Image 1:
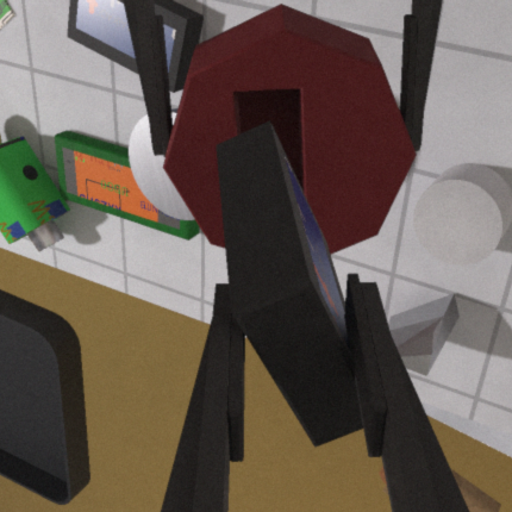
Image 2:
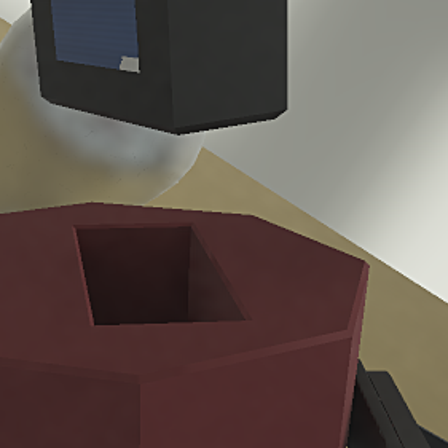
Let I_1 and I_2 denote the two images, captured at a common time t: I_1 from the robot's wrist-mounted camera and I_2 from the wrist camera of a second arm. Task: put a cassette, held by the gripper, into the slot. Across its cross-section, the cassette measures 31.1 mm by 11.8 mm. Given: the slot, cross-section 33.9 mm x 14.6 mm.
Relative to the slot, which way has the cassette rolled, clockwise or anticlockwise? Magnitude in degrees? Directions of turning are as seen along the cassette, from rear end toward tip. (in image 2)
20.6° anticlockwise
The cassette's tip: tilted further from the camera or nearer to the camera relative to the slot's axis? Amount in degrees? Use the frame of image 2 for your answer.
0.8° nearer
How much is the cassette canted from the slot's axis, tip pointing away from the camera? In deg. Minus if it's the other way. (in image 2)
-0.8
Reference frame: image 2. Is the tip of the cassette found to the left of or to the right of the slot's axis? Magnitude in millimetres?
0.1 mm left
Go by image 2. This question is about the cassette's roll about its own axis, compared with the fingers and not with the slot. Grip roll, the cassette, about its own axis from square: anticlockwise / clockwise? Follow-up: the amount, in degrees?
23.8° anticlockwise
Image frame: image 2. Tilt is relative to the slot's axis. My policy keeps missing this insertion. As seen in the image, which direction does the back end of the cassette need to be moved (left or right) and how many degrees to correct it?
Right, 4.5 degrees
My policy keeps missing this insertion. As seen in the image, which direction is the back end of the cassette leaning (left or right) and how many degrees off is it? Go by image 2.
Left, 4.5 degrees
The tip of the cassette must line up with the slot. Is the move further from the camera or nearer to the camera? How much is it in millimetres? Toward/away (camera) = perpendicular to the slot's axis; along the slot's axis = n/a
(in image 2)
0.3 mm further
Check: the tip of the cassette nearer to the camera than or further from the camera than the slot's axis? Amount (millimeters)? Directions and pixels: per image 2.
0.3 mm nearer
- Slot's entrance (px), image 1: (271, 163)
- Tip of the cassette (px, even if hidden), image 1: (274, 194)
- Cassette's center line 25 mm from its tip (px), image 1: (287, 257)
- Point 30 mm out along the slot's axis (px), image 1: (275, 226)
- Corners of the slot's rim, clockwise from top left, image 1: (233, 92), (300, 89), (305, 226), (246, 230)
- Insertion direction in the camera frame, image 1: [-0.08, -0.58, 0.81]
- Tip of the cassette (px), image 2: (151, 110)
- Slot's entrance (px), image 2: (149, 266)
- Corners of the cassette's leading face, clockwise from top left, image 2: (51, 103), (131, 92), (274, 119), (177, 135)
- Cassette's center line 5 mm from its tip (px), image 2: (148, 58)
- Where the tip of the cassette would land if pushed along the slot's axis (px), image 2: (148, 266)
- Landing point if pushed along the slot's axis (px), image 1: (272, 162)
